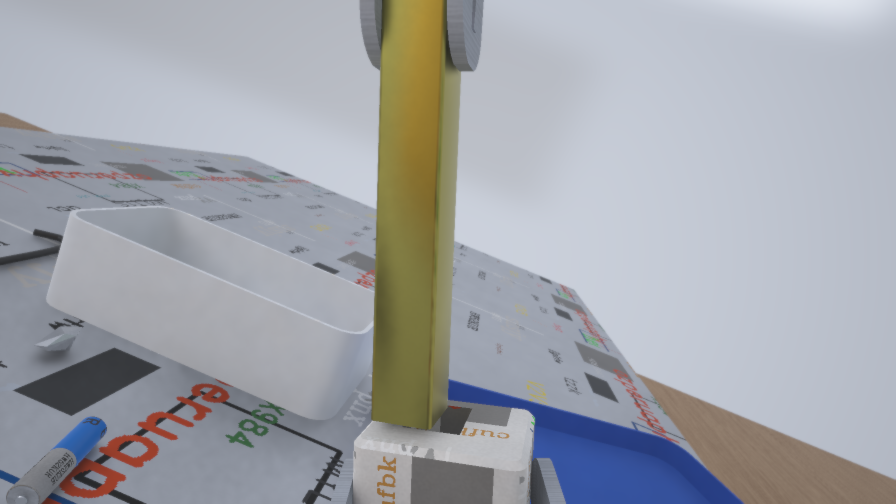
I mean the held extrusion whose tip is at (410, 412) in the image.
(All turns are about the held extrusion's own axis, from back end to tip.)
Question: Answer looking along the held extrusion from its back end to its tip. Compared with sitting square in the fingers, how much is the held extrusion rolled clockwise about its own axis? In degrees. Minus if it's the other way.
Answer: 3.2
